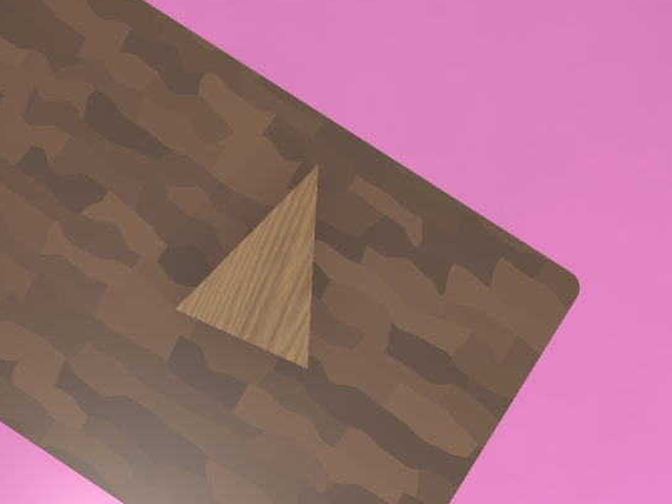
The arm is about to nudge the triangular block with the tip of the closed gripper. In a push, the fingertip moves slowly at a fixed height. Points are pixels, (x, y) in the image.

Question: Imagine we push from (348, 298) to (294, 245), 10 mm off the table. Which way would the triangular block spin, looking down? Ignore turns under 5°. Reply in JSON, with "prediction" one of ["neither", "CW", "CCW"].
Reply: {"prediction": "CCW"}
